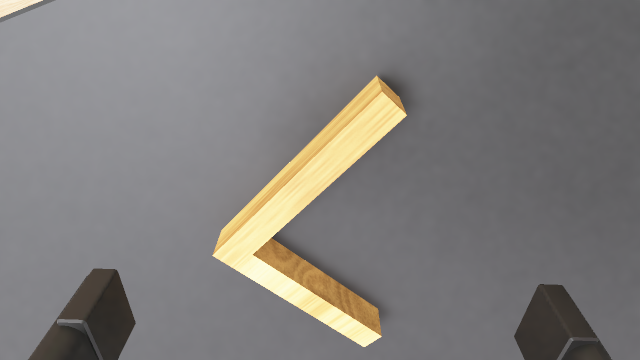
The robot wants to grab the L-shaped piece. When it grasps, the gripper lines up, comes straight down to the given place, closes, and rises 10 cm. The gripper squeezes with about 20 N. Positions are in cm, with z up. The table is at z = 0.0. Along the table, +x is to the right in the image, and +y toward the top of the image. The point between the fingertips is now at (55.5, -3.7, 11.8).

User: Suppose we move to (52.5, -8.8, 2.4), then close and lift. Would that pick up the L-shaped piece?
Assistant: No
